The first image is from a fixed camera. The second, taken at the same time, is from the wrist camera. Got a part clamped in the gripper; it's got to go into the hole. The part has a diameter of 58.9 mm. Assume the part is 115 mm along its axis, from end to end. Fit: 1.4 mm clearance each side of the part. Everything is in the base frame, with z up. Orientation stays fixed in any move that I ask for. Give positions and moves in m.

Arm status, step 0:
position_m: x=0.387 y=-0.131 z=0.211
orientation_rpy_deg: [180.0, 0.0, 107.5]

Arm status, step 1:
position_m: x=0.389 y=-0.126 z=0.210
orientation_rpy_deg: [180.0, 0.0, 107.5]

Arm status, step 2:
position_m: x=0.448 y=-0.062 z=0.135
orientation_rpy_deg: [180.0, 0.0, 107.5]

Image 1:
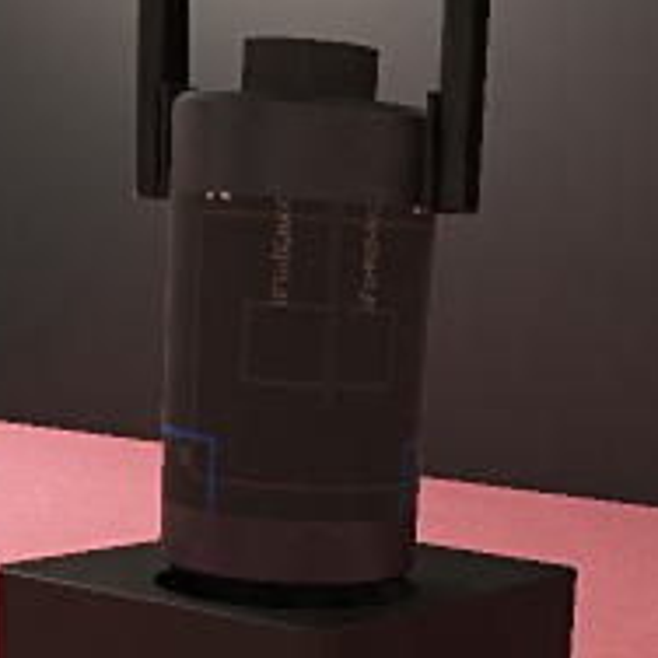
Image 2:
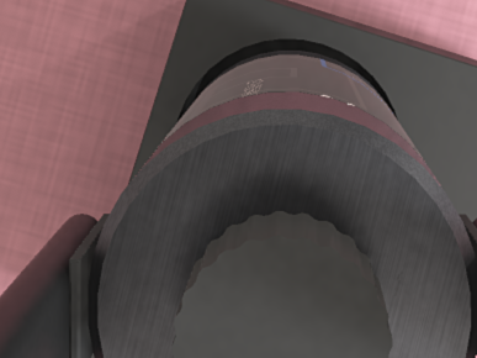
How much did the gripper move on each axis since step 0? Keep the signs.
x=0.061 y=0.069 z=-0.076
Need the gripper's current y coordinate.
-0.062 m
